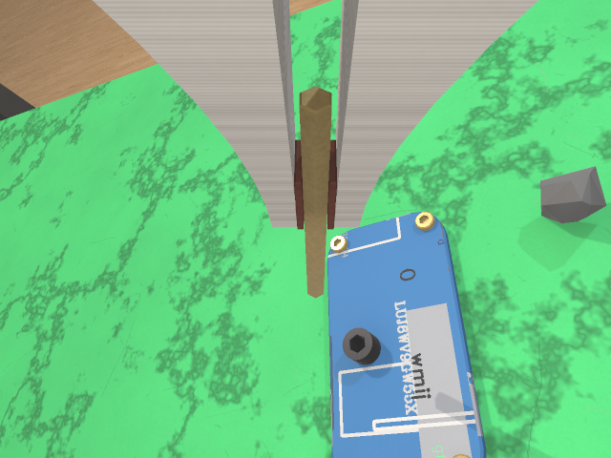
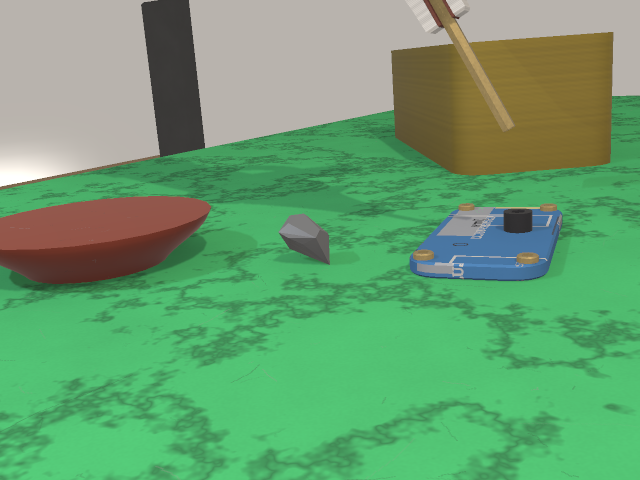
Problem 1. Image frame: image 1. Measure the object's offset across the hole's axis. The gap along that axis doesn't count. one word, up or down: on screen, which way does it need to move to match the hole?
down
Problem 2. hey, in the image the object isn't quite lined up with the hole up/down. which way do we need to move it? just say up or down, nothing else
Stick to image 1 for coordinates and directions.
down
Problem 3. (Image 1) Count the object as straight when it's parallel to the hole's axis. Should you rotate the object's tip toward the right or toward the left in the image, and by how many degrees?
Toward the right, 28.5°
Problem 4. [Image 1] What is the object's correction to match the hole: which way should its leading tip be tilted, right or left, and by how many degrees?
Right, 28.5 degrees
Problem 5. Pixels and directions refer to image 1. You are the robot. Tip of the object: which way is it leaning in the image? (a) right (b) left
b
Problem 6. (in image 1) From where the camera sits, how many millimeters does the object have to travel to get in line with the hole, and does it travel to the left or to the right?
2 mm, to the left
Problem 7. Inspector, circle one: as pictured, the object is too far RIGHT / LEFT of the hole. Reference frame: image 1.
Right
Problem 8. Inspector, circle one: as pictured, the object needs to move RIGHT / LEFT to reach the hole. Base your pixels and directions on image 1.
Left
